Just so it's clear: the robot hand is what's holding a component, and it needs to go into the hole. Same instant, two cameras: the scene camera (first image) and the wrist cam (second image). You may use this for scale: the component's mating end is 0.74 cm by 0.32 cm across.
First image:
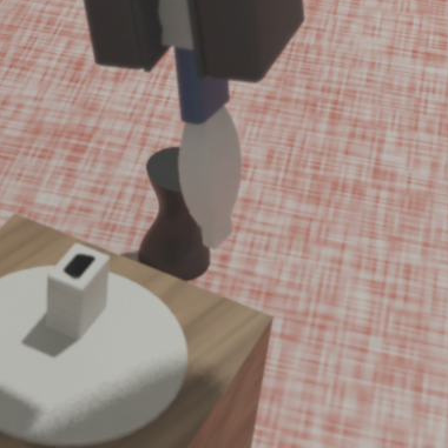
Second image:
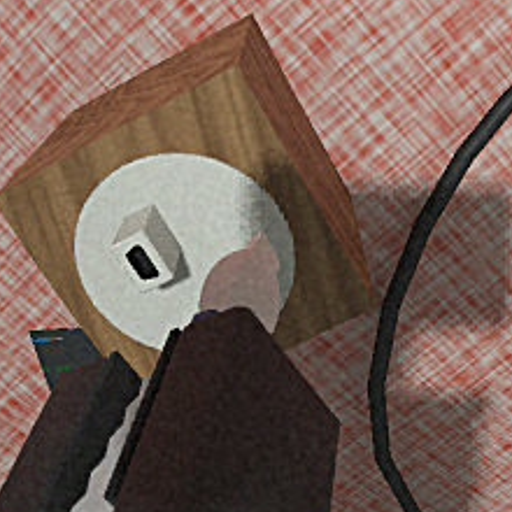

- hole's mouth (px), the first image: (78, 265)
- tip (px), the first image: (217, 239)
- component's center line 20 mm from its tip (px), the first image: (209, 153)
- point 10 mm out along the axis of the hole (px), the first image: (79, 231)
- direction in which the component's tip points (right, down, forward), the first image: [0.14, 0.86, 0.48]
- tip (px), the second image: (264, 250)
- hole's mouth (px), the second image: (141, 263)
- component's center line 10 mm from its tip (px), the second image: (252, 278)
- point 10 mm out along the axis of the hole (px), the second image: (134, 285)
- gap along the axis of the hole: 23 mm
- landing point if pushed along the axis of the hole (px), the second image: (266, 203)
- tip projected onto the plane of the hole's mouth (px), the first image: (207, 319)

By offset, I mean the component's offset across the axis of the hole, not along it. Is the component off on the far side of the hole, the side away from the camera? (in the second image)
No

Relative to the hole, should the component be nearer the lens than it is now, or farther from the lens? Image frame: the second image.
Farther

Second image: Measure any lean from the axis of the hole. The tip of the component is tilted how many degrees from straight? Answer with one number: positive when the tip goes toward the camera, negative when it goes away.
+6°

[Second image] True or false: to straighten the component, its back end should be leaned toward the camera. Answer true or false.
true

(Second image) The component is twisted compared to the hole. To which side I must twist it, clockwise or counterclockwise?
Counterclockwise
